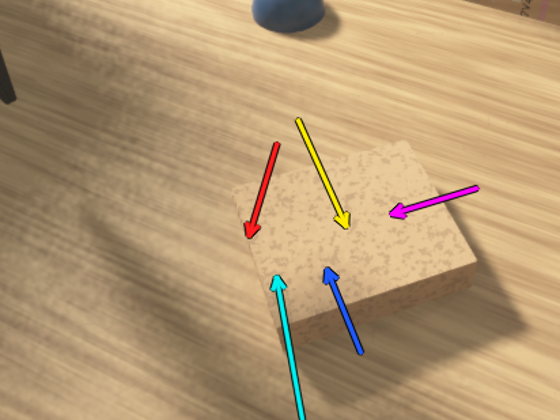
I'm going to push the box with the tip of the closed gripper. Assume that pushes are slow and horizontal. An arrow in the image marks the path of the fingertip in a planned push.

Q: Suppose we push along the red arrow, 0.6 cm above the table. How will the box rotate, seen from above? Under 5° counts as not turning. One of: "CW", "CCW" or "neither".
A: CCW
